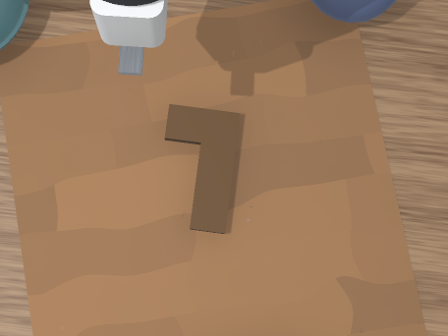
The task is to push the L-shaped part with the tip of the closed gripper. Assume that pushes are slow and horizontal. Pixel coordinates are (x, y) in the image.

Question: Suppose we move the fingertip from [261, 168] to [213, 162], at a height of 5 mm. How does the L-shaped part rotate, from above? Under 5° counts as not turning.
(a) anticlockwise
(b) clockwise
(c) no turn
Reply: c
